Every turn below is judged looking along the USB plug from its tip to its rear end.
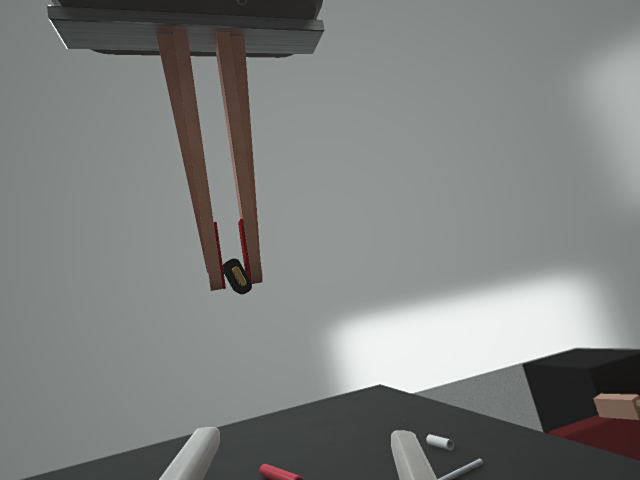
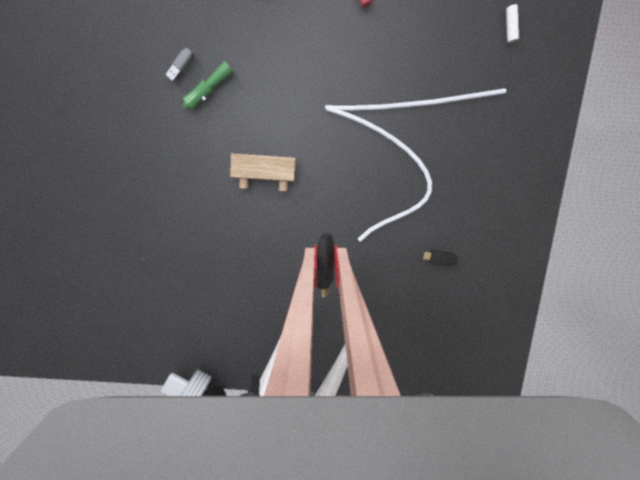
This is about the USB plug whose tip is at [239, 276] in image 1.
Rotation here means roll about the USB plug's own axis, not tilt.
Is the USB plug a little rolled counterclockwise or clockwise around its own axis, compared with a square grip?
counterclockwise
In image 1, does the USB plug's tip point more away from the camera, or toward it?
toward
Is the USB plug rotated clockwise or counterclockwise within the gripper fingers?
counterclockwise
